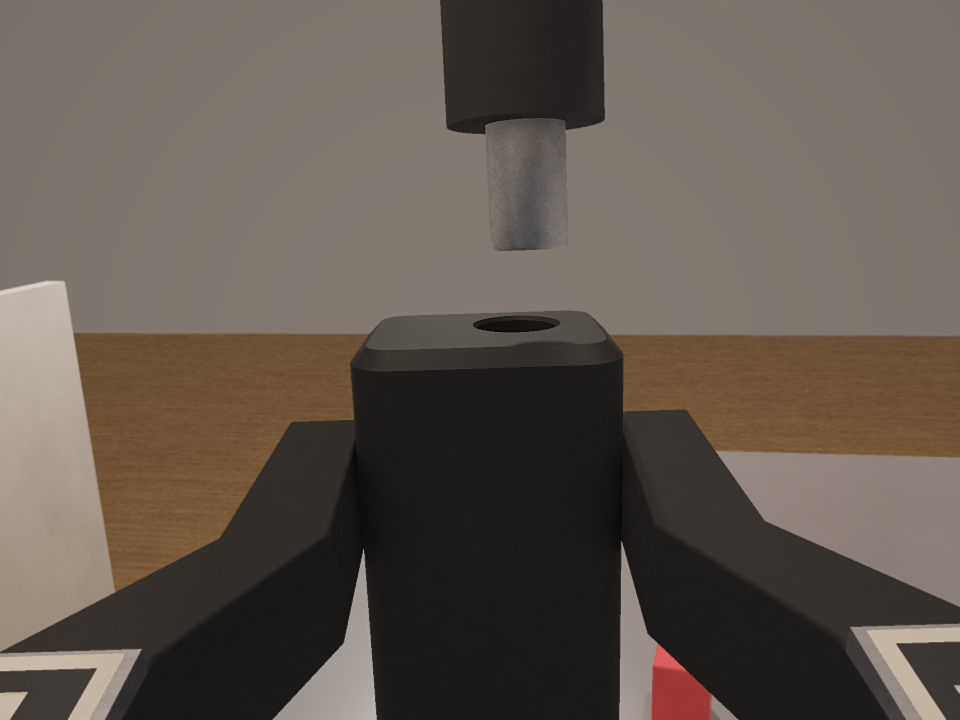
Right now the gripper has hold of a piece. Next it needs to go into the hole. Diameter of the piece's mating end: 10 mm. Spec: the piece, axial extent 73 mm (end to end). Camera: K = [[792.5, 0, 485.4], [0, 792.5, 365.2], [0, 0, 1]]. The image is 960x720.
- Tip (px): (529, 249)
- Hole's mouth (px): (516, 323)
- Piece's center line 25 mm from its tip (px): (522, 44)
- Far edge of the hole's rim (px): (516, 316)
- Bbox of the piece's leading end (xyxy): [492, 247, 566, 251]
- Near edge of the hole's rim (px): (516, 331)
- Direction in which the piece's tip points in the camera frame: [0.04, 0.99, 0.16]
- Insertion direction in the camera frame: [0.03, 0.97, 0.24]
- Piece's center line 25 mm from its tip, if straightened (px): (525, 40)
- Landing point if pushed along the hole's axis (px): (530, 322)
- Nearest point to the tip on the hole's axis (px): (514, 250)
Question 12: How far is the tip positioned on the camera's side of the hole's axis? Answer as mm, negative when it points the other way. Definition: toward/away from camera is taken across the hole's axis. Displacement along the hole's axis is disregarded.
-1
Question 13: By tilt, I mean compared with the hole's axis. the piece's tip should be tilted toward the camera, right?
no
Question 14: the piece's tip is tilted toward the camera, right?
yes
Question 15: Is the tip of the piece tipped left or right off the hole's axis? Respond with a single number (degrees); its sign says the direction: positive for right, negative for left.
1
